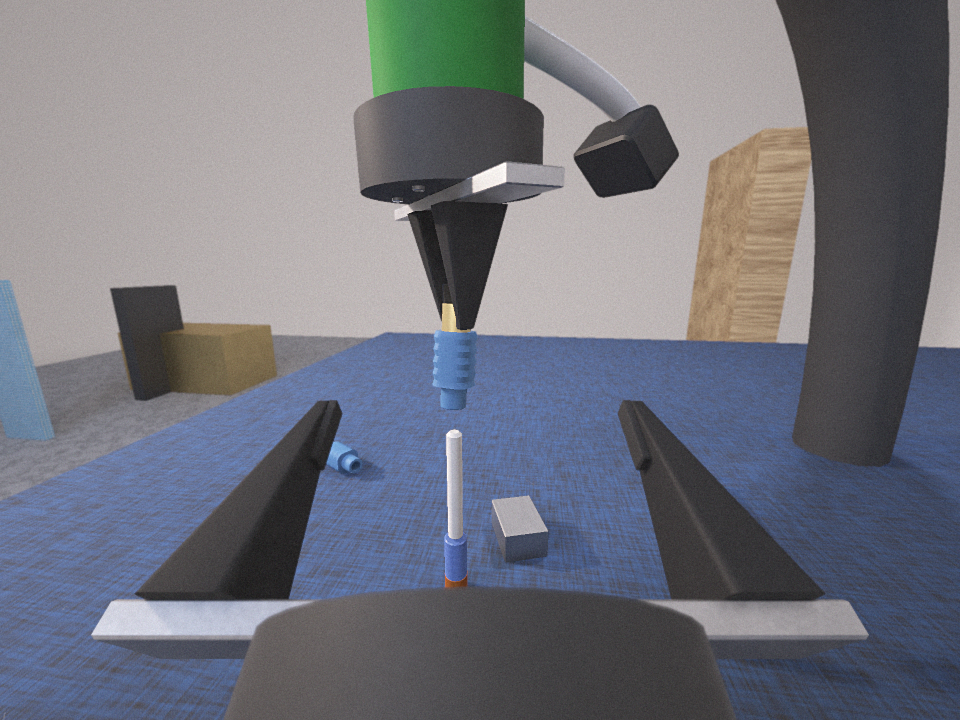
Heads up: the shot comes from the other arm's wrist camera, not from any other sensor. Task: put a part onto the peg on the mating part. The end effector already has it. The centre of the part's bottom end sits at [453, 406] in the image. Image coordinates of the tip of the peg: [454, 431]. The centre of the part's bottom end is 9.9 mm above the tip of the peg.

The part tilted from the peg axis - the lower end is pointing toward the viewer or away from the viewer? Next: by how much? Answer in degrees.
Toward, 4.7°
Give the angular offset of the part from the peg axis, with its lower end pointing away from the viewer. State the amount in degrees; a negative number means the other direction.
-4.7
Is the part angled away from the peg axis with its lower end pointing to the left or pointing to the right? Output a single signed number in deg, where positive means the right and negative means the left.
-2.9
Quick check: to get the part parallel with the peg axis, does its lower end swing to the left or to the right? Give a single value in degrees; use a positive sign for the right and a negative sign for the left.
+2.9
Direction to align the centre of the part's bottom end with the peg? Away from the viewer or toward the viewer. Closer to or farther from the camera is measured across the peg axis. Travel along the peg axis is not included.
Toward
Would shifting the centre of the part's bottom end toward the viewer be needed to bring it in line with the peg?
Yes
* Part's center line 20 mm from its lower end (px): [454, 367]
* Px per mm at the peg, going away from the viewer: 0.9
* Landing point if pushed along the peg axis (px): [453, 424]
